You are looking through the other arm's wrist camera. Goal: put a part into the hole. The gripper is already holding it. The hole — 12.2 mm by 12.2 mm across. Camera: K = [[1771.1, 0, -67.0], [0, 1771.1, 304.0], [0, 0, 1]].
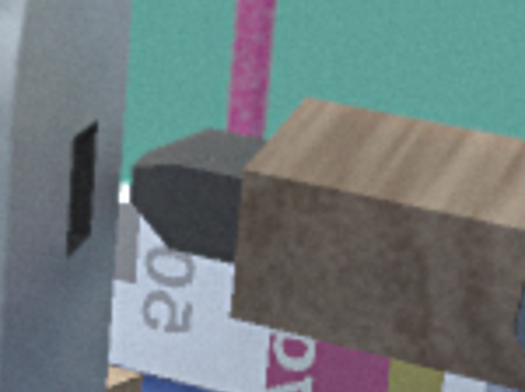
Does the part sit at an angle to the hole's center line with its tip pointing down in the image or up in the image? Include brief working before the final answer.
Tip at [137, 176]
30 mm back along its center line: [394, 233]
If it were straight, that would be at [405, 200]
The difference has a component of 33.9 px down in the image
At about 9.15 px/mm, that's 33.9 / 9.15 = 3.7 mm
Its back end leans asin(3.7 / 30) = 7° that way, so its tip points up in the image
=> Up

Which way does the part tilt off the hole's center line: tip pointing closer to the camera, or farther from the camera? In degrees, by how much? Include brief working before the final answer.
If it were straight, the part would be seen about 81° from end-on
It's seen about 71° from end-on
Its back end leans 81 - 71 = 10° closer to the camera, so its tip points farther from the camera
=> 10° farther

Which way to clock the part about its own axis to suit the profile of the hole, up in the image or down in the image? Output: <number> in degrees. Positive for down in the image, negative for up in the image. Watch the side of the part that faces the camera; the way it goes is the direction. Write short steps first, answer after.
Across its tip, its midline runs from [136, 193] to [138, 159]
Matched to the hole, that would run from [134, 195] to [140, 158]
So it's rolled about 15° down in the image
=> -15

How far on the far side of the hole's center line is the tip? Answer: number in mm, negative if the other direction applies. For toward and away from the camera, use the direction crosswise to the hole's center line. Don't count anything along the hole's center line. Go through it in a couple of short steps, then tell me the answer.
Tip at [137, 176], hole at [82, 188]
Gap along the axis ≈ 0.7 mm
Pushed straight in, it lands at [131, 176]
Its miss has a component of 48.0 px farther from the camera
Scale that way ≈ 1.65 px/mm
Offset = 48.0 / 1.65 = 29.1 mm
=> 29.1

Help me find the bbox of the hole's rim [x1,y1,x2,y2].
[65, 119, 98, 261]

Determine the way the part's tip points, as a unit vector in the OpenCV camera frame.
[-0.88, -0.24, 0.41]

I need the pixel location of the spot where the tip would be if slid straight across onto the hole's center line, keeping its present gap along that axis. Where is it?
[88, 189]
